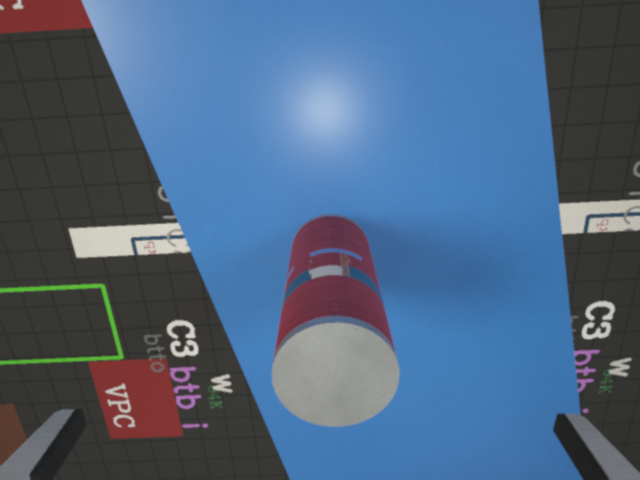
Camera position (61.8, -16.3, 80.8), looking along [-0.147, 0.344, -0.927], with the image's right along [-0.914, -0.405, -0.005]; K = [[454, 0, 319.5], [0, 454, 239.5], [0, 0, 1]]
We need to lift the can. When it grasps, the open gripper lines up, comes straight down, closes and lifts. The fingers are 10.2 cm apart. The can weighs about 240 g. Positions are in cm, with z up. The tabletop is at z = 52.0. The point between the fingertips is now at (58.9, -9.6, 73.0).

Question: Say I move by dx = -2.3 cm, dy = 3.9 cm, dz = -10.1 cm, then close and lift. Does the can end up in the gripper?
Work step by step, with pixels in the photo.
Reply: Open fingertips: (222, 330) and (443, 332)
Their height above the table: 10.9 cm
Way in: clear.
The fingers overlap it by 2.5 cm from their tips.
Width at the pads: 5.2 cm
Once gripped, the pads press on it about 10° from head-on.
Weight: about 240 g
Center of mass: (332, 297), 0.6 cm horizontally from the middle of where it's gripped
The pads can hold that.
Answer: Yes
